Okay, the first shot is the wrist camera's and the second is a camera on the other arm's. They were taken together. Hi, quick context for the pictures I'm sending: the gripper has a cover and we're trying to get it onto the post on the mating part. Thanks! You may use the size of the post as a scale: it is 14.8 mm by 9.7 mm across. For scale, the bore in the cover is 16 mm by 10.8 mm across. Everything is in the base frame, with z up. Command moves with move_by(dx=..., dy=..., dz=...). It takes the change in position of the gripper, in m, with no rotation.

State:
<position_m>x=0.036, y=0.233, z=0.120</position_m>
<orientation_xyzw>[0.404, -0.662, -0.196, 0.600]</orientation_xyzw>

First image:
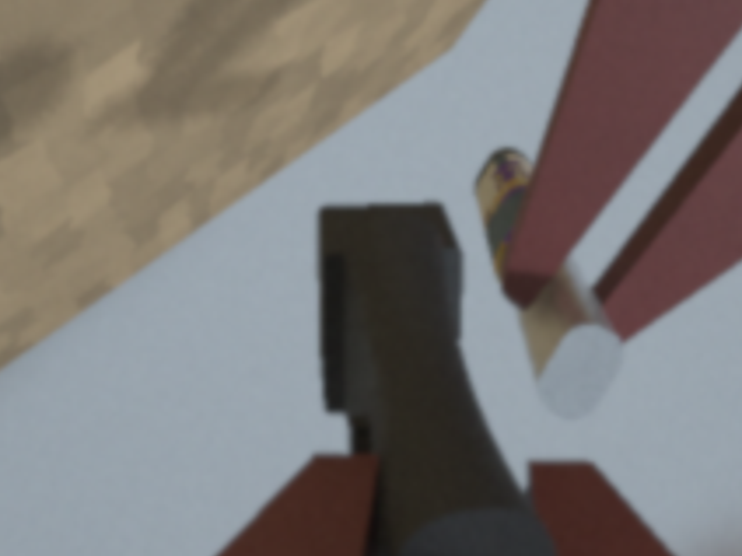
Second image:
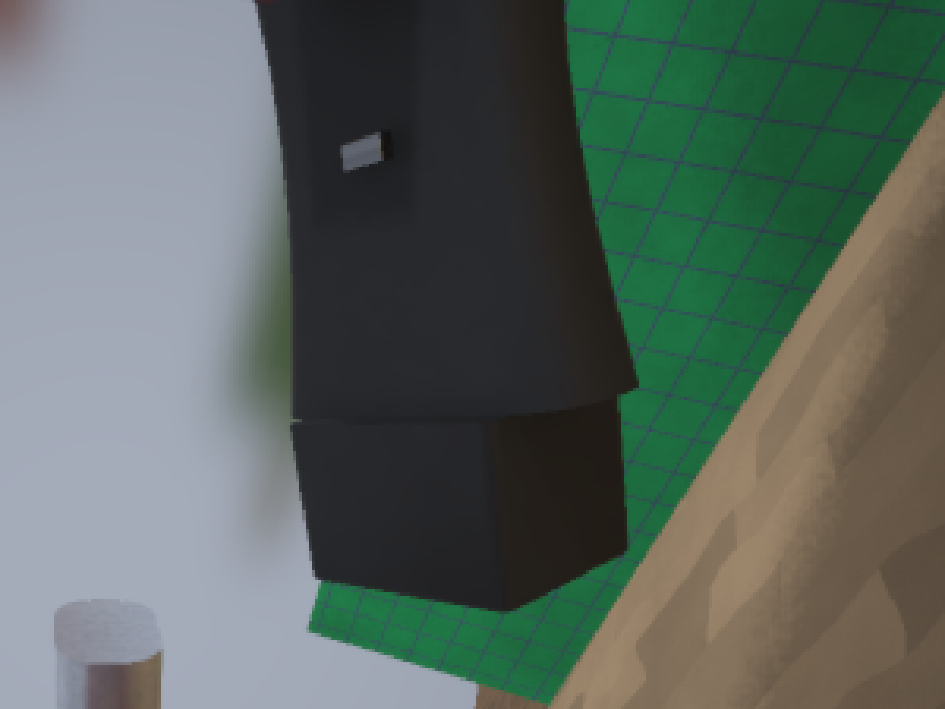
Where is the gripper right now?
x=0.036, y=0.233, z=0.120
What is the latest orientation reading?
[0.404, -0.662, -0.196, 0.600]
